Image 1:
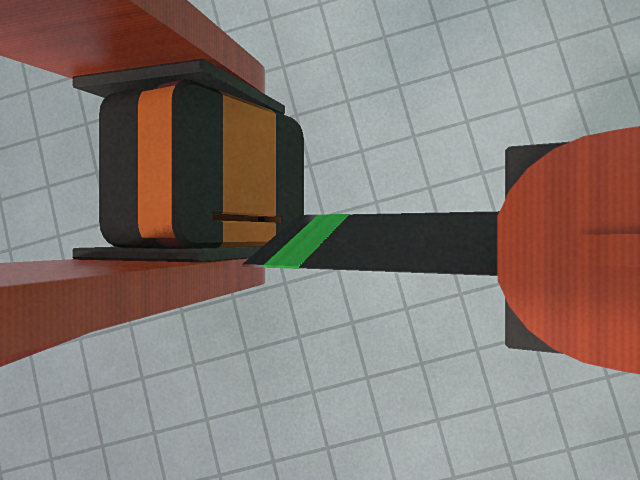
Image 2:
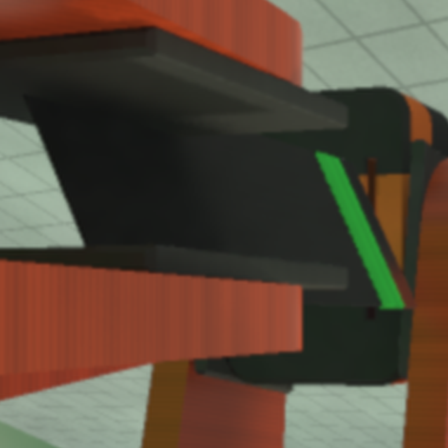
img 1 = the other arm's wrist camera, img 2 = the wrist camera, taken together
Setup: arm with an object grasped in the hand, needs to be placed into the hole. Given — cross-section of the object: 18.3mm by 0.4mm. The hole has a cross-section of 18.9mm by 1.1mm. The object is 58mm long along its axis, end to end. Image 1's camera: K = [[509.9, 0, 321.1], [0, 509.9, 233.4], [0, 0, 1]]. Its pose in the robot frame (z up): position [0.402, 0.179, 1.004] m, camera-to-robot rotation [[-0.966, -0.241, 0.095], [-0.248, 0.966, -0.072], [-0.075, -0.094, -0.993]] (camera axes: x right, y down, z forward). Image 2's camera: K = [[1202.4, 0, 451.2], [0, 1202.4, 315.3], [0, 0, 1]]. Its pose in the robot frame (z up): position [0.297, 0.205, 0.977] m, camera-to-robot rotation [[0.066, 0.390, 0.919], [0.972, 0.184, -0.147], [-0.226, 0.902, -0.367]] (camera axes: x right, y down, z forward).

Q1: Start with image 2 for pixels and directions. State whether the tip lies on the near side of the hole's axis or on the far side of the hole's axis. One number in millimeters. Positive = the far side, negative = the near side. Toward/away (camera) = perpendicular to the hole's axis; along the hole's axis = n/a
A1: -3.3
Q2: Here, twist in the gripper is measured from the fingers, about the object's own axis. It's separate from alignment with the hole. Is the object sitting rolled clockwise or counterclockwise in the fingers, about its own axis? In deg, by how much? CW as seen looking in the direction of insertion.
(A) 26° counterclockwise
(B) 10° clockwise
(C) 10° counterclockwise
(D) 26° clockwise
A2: A
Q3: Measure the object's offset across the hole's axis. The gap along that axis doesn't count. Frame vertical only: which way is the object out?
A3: Toward the top
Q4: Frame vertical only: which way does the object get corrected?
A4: Toward the bottom
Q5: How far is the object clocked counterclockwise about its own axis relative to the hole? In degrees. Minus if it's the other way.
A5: 26
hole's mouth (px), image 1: [251, 218]
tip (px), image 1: [273, 238]
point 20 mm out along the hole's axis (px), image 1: [359, 216]
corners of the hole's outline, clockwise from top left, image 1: [213, 213], [282, 216], [282, 222], [213, 220]
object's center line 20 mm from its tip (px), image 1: [387, 239]
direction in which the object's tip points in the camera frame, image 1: [-0.88, 0.00, 0.48]
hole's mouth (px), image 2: [371, 239]
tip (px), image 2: [383, 235]
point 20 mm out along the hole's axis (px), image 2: [294, 226]
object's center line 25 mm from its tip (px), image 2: [281, 216]
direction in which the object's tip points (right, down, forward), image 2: [0.33, 0.01, 0.94]
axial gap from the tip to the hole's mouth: 4.4 mm
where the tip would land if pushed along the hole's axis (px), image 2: [397, 237]
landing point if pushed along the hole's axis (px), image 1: [251, 238]
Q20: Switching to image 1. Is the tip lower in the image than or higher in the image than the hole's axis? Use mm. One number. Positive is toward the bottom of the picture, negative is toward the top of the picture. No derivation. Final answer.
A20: 3.4
